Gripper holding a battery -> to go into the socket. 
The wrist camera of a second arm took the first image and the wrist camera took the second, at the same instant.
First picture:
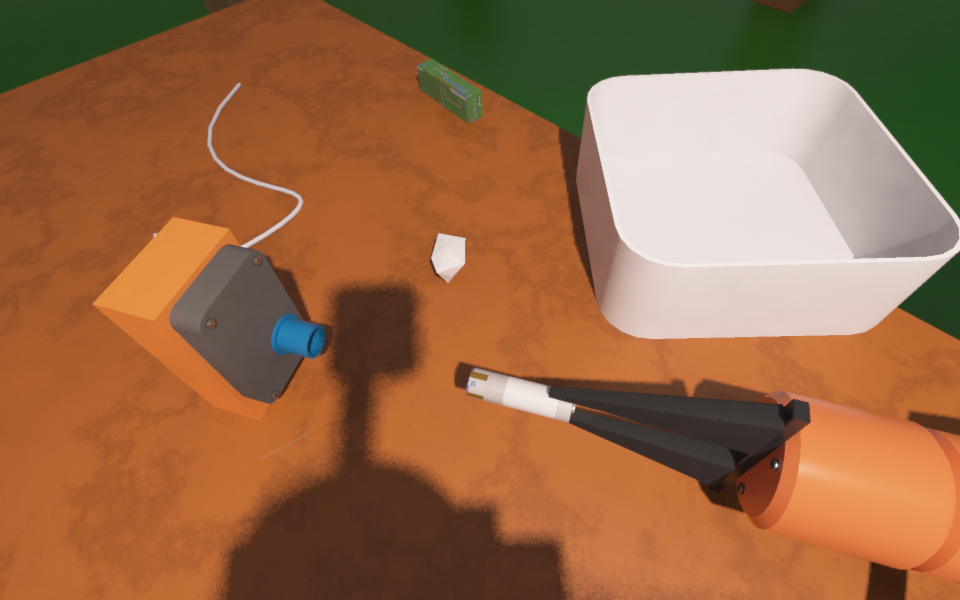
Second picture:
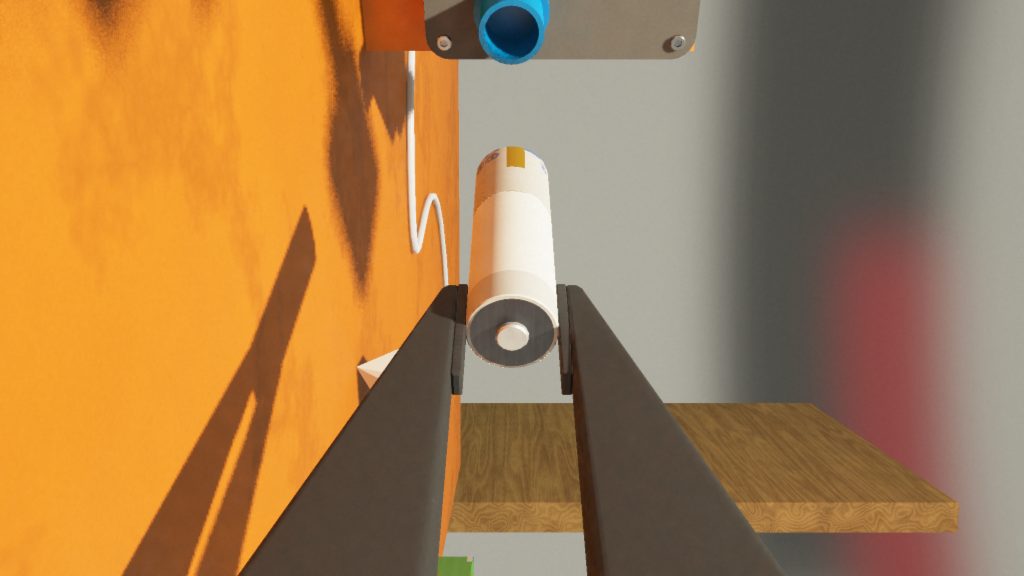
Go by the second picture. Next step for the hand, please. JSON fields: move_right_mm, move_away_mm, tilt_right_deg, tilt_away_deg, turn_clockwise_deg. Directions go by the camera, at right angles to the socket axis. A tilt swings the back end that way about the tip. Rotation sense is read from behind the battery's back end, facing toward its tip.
{"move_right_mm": -0.1, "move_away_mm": 0.2, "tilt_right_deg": 0, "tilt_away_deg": 0, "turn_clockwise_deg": 0}
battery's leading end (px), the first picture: (470,381)
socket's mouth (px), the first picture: (316,342)
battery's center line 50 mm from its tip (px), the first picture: (572,407)
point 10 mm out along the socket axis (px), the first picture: (333,346)
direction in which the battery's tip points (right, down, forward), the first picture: [-0.96, -0.21, 0.21]
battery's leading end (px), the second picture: (511,178)
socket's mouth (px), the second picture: (511,33)
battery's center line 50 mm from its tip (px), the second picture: (512,333)
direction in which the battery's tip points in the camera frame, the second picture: [0.00, -0.57, 0.82]
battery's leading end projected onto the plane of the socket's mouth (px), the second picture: (511,32)
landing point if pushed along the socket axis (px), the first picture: (316,342)
